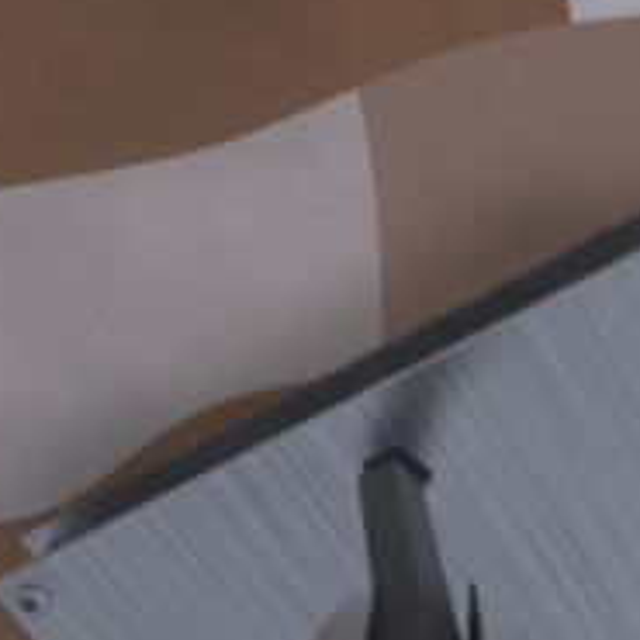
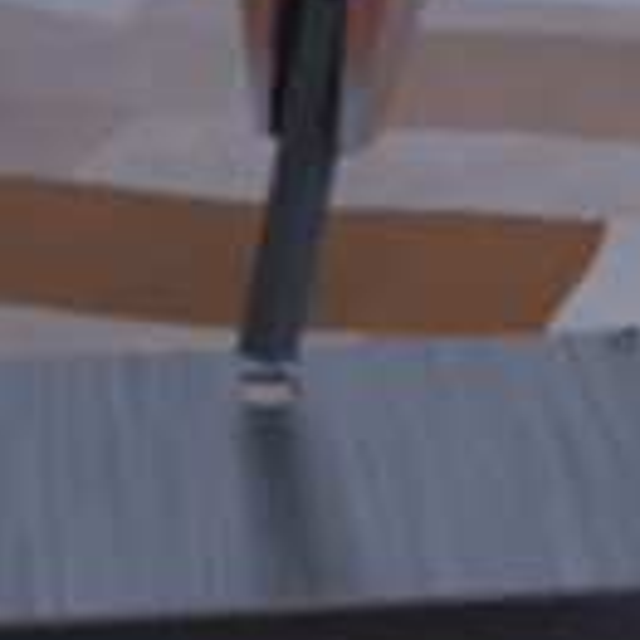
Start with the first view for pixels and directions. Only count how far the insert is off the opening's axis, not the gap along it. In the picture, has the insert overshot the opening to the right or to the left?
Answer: It has overshot to the left.
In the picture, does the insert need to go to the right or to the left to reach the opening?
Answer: It needs to go to the right.
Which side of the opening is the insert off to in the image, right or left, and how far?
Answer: Left, 1 mm
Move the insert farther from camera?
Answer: Yes
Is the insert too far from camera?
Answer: No
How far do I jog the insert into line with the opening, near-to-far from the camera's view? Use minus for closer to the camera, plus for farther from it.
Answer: +1 mm
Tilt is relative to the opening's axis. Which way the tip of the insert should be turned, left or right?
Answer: It should be turned to the right.
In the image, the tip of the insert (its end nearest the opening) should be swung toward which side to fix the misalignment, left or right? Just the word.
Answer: right
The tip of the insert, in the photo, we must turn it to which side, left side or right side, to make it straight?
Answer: right
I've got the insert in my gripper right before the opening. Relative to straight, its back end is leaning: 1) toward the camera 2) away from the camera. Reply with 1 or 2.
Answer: 1
